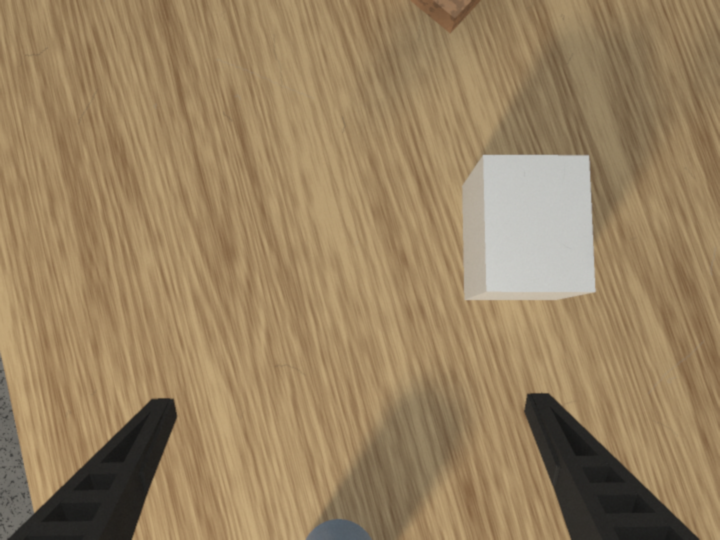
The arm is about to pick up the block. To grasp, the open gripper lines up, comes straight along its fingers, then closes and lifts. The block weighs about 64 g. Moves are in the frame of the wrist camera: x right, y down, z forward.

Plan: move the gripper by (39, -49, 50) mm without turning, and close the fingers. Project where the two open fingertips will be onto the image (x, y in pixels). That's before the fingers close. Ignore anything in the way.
(328, 238) and (592, 235)

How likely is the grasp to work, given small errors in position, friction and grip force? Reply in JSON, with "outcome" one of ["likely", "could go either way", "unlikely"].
{"outcome": "likely"}

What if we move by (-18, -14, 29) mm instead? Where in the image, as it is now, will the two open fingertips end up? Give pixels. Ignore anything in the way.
(148, 343) and (442, 339)

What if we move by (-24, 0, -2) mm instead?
(83, 409) and (438, 404)

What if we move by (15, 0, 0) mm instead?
(229, 407) and (578, 402)

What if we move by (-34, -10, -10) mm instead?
(30, 376) and (403, 371)

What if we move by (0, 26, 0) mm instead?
(176, 500) and (525, 495)

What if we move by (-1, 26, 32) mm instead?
(205, 462) and (495, 458)

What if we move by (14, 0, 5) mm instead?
(231, 402) and (569, 398)
